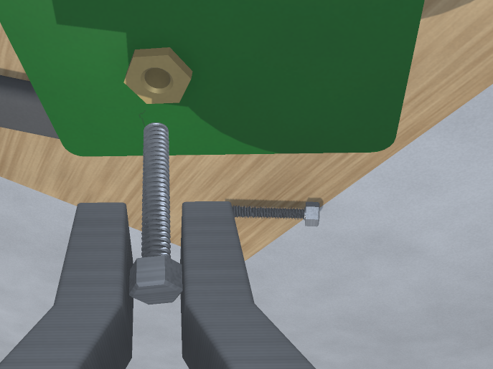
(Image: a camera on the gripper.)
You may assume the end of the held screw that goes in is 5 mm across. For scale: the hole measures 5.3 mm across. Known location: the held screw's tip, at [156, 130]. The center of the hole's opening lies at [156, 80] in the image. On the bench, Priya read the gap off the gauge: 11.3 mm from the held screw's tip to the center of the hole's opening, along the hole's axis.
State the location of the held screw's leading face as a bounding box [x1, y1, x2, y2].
[143, 121, 168, 138]
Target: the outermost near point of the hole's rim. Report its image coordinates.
[159, 70]
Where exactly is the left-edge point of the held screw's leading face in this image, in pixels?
[143, 129]
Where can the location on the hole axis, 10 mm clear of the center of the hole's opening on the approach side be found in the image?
[148, 116]
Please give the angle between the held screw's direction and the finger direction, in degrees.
0
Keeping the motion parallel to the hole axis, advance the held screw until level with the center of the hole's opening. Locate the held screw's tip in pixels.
[165, 90]
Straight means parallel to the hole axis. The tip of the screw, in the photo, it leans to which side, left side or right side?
left
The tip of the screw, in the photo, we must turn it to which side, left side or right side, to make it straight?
right
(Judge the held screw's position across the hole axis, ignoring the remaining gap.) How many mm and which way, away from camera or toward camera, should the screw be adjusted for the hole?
1.9 mm toward the camera.
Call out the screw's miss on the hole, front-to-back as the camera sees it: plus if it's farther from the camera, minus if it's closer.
+1.9 mm
